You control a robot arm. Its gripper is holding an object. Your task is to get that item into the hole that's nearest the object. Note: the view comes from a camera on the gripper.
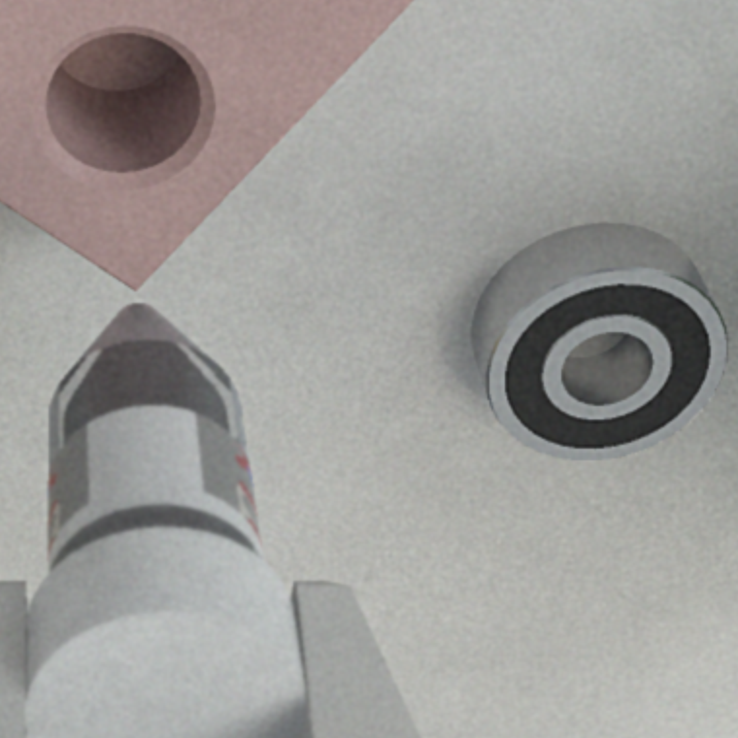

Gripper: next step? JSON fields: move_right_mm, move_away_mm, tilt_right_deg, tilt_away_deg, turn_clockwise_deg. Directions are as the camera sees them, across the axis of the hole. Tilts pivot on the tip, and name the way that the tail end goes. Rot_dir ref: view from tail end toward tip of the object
{"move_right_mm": 0.0, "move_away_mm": 0.0, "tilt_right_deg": 0, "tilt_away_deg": 0, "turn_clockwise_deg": 0}
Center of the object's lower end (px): [138, 321]
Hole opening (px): [123, 110]
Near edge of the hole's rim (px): [118, 39]
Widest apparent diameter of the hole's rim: 156 px
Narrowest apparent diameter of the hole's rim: 139 px
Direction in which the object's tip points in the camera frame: [0.00, -0.60, 0.80]
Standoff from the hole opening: 36.6 mm
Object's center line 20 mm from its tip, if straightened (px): [148, 475]
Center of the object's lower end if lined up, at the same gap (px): [137, 321]
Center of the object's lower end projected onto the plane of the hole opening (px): [123, 110]
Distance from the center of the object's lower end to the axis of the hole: 0.0 mm
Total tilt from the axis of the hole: 0 deg
